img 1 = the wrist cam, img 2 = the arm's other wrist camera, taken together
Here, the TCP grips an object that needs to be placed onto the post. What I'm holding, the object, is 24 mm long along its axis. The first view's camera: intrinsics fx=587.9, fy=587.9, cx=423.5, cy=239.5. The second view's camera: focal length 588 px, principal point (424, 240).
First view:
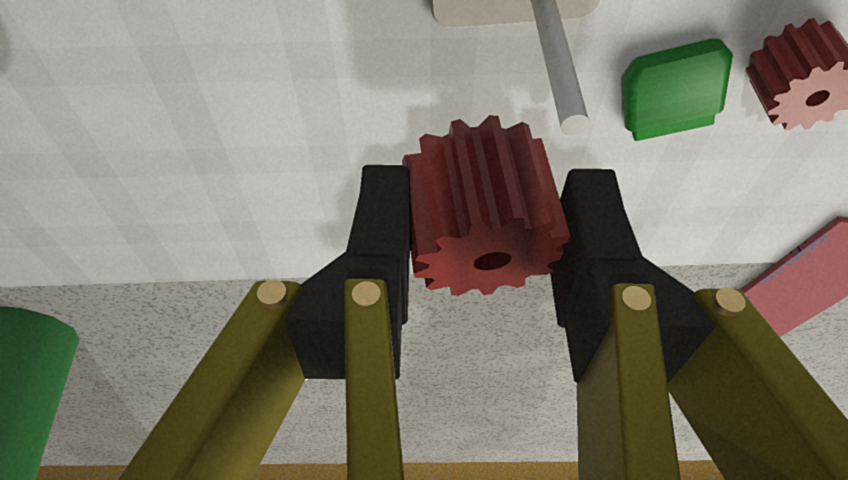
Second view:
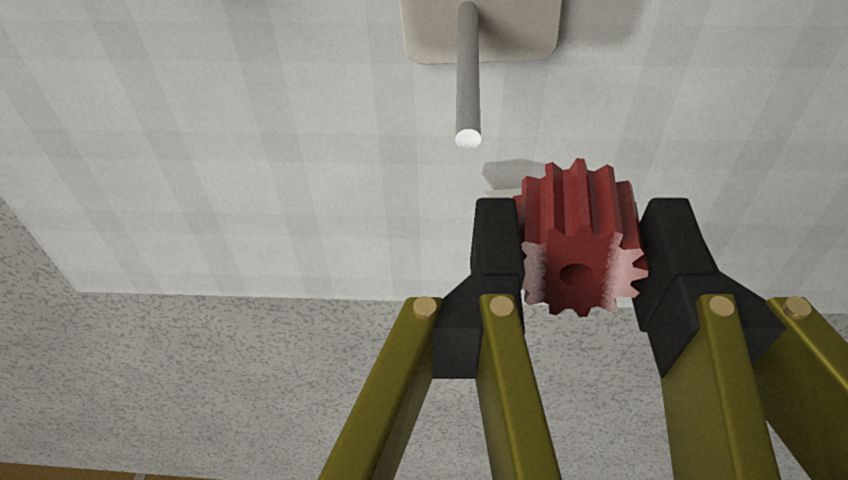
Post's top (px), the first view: (575, 125)
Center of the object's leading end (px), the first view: (472, 165)
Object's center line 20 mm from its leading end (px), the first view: (488, 244)
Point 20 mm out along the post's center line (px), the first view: (591, 188)
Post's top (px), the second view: (468, 139)
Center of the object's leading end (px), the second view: (572, 207)
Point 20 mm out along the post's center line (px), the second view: (468, 190)
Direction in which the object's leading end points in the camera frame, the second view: [0.14, -0.70, 0.70]
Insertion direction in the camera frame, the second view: [0.05, -0.76, 0.65]
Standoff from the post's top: 18.3 mm
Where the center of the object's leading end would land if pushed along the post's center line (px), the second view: (564, 160)
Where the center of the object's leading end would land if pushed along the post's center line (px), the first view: (465, 106)

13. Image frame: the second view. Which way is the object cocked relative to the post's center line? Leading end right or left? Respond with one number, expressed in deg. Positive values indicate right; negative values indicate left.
4

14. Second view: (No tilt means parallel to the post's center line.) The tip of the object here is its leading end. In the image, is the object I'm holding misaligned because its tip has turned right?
Yes

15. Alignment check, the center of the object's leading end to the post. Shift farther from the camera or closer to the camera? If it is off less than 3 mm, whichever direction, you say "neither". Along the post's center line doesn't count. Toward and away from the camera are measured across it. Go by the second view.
Closer

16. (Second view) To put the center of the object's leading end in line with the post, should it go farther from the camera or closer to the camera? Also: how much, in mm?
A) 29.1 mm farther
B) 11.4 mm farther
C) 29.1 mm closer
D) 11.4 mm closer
D

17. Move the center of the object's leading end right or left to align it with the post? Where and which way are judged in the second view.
Left

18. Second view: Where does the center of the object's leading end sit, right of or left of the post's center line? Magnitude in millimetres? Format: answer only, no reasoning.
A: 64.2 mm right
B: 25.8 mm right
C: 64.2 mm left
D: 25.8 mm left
B

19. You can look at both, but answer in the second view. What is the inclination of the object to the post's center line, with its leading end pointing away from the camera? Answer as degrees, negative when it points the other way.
6
